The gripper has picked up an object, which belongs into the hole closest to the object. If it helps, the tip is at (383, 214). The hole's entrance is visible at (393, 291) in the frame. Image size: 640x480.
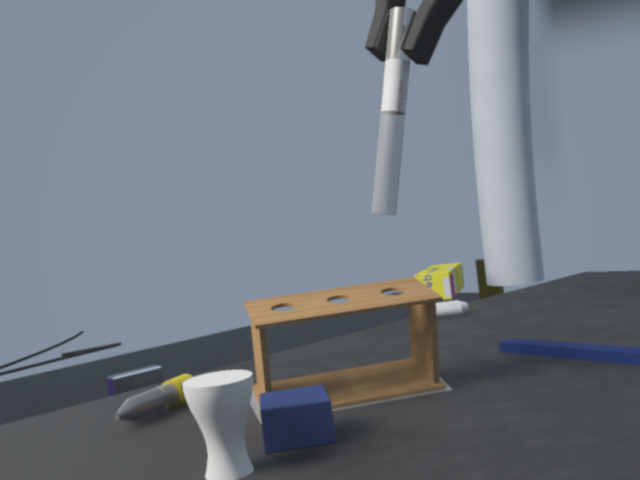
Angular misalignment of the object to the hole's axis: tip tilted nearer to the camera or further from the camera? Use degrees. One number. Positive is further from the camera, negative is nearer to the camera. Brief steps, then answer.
If it were straight, the object would be seen about 79° from end-on
It's seen about 92° from end-on
Its tail end leans 92 - 79 = 13° further from the camera, so its tip points nearer to the camera
Final answer: -13

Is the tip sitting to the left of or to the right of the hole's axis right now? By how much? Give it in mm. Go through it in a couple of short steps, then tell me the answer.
Tip at (383, 214), hole at (393, 291)
Gap along the axis ≈ 37.5 mm
Pushed straight in, it lands at (388, 290)
Its miss has a component of 5.1 px to the left
Scale that way ≈ 2.07 px/mm
Offset = 5.1 / 2.07 = 2.5 mm
Final answer: 2.5 mm left

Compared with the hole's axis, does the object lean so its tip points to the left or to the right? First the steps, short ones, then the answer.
Tip at (383, 214)
50 mm back along its center line: (393, 109)
If it were straight, that would be at (377, 108)
The difference has a component of 16.1 px to the right
At about 2.15 px/mm, that's 16.1 / 2.15 = 7.5 mm
Its tail end leans asin(7.5 / 50) = 9° that way, so its tip points to the left
Final answer: Left

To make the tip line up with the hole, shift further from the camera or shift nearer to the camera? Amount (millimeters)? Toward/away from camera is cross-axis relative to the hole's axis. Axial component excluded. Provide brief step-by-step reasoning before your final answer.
Tip at (383, 214), hole at (393, 291)
Gap along the axis ≈ 37.5 mm
Pushed straight in, it lands at (388, 290)
Its miss has a component of 1.2 px further from the camera
Scale that way ≈ 0.61 px/mm
Offset = 1.2 / 0.61 = 2.0 mm
Final answer: 2.0 mm nearer

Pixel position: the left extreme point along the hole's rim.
(380, 291)

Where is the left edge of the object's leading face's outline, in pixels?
(372, 213)

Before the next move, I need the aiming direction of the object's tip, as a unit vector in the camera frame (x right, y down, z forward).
[-0.09, 1.00, 0.00]

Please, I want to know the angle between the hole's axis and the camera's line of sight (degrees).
73

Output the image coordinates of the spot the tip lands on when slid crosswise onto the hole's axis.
(389, 215)

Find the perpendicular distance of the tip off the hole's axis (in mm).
3.2
